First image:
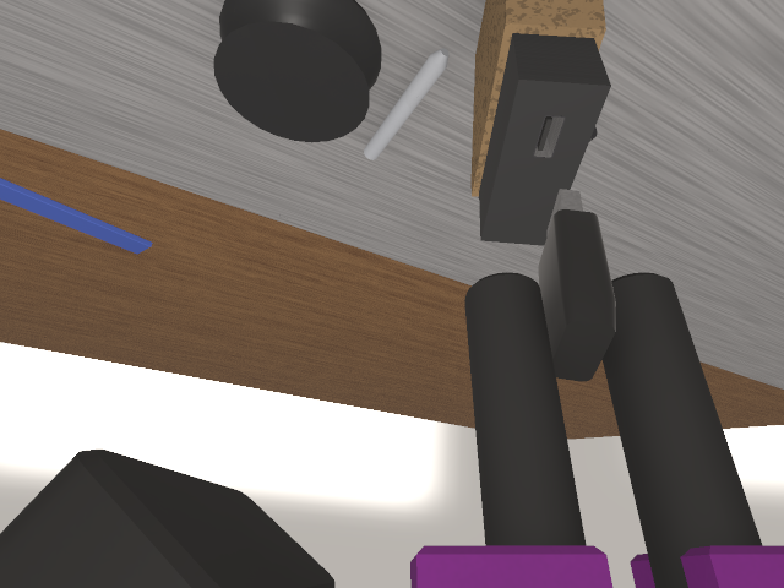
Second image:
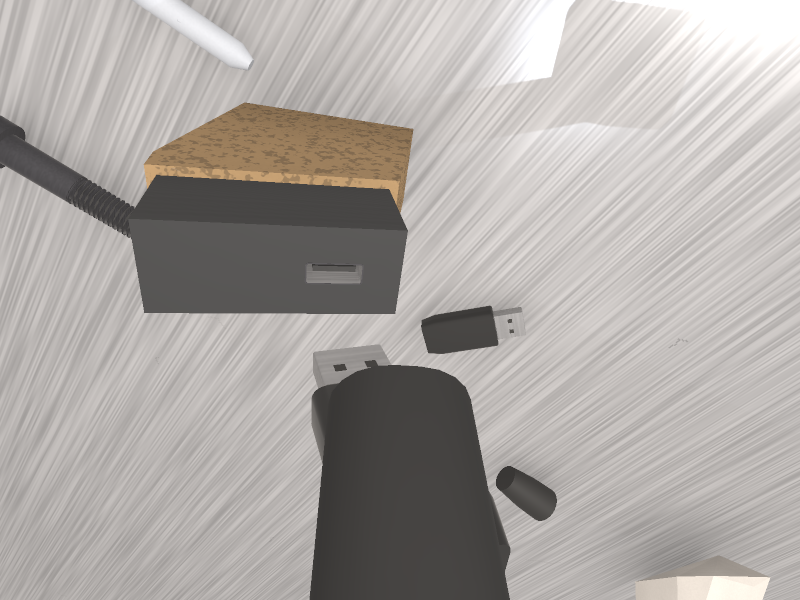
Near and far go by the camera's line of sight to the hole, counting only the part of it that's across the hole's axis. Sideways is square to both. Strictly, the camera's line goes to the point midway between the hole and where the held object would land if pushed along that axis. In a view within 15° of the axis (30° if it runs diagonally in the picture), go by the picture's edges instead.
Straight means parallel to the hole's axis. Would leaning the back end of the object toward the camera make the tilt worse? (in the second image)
Yes
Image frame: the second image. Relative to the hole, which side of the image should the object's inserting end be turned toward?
Right
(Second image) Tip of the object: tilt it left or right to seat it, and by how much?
Right by 9.3°
